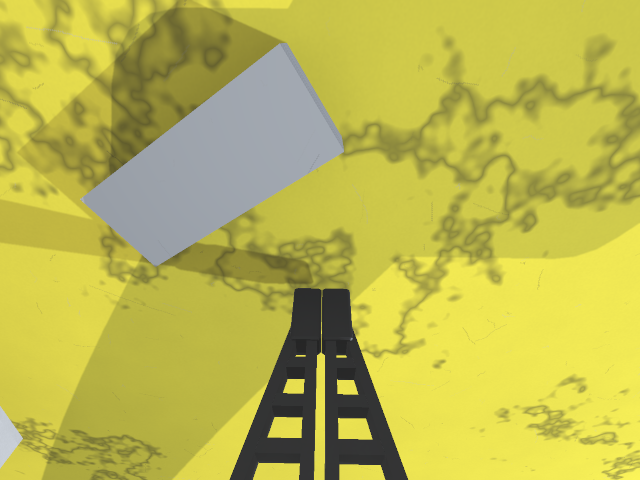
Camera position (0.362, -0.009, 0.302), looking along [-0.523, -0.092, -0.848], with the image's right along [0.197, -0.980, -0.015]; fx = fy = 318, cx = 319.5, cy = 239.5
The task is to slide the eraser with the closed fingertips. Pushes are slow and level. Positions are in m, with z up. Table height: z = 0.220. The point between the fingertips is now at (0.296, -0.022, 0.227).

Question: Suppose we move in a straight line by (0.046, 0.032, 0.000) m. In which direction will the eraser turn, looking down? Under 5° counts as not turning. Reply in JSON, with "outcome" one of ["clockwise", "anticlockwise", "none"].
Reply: {"outcome": "anticlockwise"}
